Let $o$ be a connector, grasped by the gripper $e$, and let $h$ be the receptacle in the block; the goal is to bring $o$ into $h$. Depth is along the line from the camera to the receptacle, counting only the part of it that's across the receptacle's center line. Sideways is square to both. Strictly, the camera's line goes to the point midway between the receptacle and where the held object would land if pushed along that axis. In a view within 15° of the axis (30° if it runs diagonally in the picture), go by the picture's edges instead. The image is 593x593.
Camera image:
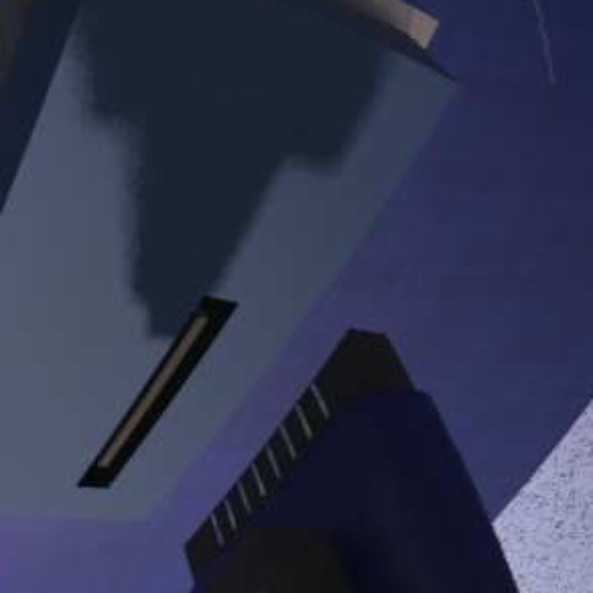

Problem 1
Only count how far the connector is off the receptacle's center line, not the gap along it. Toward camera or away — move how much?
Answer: 10.1 mm away from the camera.
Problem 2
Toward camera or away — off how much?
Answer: 10.1 mm toward the camera.
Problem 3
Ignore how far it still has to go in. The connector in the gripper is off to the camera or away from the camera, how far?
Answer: To the camera, 10.1 mm.
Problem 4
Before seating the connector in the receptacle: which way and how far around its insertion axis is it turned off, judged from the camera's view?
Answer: counterclockwise 4°
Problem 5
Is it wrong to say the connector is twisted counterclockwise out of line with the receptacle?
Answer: No
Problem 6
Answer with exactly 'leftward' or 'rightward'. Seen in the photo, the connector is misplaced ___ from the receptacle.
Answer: rightward
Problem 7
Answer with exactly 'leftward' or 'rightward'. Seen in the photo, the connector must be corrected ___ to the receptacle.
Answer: leftward
